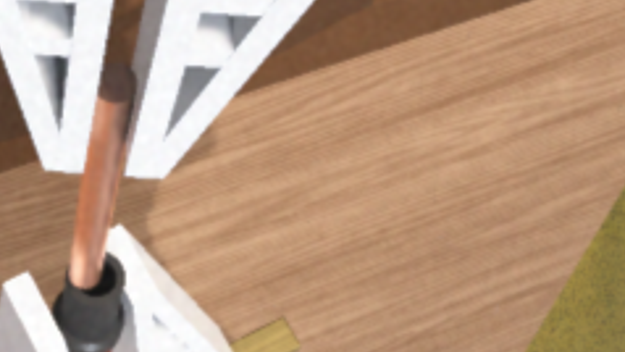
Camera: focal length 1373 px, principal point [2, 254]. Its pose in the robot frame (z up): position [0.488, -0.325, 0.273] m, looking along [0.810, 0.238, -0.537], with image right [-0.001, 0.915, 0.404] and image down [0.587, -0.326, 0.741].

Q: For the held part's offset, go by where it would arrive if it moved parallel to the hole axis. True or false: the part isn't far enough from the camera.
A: True

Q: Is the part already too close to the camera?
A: Yes

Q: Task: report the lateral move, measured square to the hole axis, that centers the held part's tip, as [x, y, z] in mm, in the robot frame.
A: [-0.2, 2.3, 0.0]

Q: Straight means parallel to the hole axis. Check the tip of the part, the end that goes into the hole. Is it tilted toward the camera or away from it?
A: Away from it

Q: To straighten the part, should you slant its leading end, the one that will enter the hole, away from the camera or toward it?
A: toward

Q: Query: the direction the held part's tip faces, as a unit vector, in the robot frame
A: [0.96, 0.12, -0.26]

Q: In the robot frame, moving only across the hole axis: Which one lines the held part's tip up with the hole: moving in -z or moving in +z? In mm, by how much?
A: 0.0 mm

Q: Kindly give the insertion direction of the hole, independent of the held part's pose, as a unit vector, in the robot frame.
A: [0.96, 0.10, -0.24]
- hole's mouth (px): [96, 277]
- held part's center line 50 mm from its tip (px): [106, 136]
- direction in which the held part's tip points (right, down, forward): [0.01, 0.33, 0.94]
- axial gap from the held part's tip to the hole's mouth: 4.7 mm
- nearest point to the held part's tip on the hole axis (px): [98, 266]
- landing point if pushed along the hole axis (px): [82, 283]
